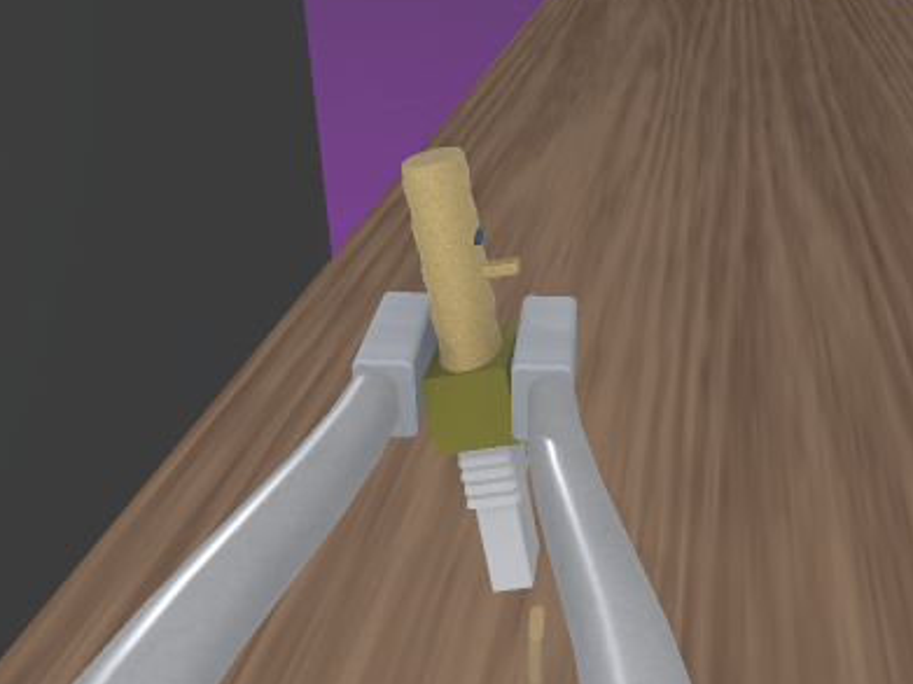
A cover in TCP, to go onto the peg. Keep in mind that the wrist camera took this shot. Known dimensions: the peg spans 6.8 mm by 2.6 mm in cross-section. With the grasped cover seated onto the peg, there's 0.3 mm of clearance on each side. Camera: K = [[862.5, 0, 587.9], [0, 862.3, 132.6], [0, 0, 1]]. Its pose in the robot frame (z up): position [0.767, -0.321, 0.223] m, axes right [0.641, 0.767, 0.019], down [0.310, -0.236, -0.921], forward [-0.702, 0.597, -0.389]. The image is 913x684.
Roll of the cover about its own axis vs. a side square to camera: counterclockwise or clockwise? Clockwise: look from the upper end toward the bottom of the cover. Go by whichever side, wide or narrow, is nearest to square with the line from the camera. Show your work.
Across its bottom, its midline runs from [497, 570] to [536, 565]
Square to the camera, that would run from [497, 574] to [536, 562]
So it's rolled about 14° clockwise
Answer: clockwise
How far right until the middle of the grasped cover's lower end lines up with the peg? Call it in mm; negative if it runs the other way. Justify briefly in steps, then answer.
Bottom at [517, 568], peg at [536, 622]
Gap along the axis ≈ 8.9 mm
Pushed straight on, it lands at [517, 604]
Its miss has a component of 18.5 px left
Scale that way ≈ 5.59 px/mm
Offset = 18.5 / 5.59 = 3.3 mm
Answer: 3.3
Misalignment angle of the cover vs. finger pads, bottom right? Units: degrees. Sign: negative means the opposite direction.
11
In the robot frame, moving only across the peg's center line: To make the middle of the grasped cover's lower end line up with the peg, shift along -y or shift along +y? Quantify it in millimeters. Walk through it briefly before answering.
Move right ≈ 3.3 mm, along [0.58, 0.81, 0.00]
Move farther from the camera ≈ -3.9 mm, along [-0.81, 0.58, 0.00]
y: 3.3 × 0.81 + -3.9 × 0.58 = 0.4 mm
Answer: +y, 0.4 mm
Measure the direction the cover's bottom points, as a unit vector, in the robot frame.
[0.29, 0.00, -0.96]
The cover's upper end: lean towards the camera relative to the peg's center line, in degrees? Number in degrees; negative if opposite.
-14
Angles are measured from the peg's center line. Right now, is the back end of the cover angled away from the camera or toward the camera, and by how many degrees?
Away from the camera, 14 degrees
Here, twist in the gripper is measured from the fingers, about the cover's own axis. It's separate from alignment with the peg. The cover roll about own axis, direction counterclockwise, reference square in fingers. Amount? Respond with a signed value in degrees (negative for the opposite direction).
-1
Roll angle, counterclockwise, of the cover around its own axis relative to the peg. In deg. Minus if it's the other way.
0
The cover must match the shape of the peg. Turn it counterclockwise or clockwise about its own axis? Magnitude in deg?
0 deg
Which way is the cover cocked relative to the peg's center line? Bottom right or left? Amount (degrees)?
right, 10 deg
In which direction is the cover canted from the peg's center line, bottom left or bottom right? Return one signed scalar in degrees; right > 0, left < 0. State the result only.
10
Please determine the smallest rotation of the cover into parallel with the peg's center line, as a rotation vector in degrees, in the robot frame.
[0, 17, 0]
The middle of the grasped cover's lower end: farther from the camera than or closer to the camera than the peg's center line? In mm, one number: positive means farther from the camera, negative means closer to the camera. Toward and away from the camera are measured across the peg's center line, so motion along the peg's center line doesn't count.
3.9
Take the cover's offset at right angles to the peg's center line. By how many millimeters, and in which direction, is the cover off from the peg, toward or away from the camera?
3.9 mm away from the camera
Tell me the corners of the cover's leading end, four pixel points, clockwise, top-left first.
[501, 550], [539, 545], [533, 588], [492, 593]
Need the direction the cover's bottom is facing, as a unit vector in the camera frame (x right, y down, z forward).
[0.17, 0.97, 0.17]
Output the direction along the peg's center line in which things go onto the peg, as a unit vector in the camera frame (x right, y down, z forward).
[-0.02, 0.92, 0.39]
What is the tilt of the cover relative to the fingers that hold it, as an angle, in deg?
100 deg
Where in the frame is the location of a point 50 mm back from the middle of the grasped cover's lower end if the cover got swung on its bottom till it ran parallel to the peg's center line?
[512, 334]
